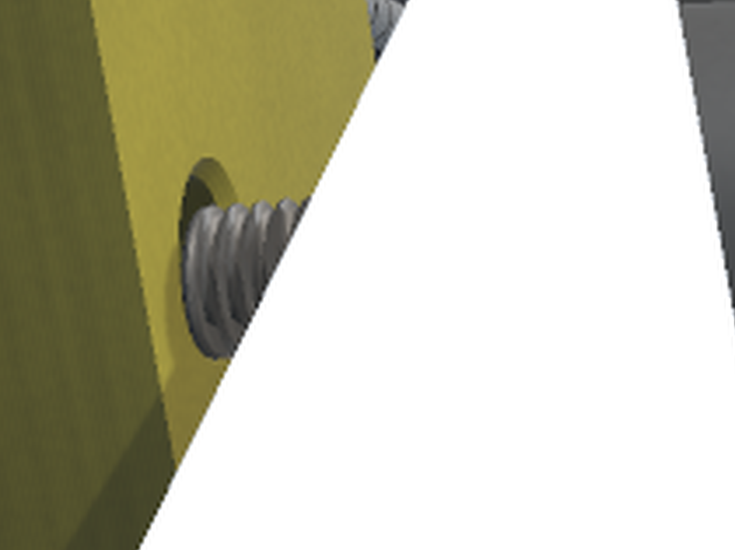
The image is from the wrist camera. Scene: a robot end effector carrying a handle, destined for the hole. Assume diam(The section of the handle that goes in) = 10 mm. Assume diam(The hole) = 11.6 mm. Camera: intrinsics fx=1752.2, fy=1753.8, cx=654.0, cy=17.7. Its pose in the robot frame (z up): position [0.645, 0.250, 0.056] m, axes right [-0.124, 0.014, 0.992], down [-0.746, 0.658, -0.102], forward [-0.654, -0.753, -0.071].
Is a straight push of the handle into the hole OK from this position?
No. Shift the handle 1 mm up in the image and 6 mm away from the camera. Then slide it straight in.
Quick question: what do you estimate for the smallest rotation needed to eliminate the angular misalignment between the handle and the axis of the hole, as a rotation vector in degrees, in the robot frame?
[0, 0, 0]
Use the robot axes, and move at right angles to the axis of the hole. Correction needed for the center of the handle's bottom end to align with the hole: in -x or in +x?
-x
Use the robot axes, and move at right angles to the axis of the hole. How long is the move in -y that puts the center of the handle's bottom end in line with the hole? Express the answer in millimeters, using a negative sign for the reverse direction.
+5
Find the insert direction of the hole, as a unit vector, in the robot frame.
[0.00, 0.00, -1.00]
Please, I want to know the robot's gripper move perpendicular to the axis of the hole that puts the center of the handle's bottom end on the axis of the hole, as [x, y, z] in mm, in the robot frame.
[-3.7, -5.3, 0.0]
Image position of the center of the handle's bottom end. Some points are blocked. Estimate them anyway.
x=206, y=283
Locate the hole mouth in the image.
x=215, y=259
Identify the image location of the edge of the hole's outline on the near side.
x=185, y=262
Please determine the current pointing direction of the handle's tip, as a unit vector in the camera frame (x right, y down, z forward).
[-0.99, 0.10, 0.07]
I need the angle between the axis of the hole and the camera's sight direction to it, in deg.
71 degrees
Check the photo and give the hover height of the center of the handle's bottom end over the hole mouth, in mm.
1 mm
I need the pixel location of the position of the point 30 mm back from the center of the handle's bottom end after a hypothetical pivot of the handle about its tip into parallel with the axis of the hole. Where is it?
x=677, y=239
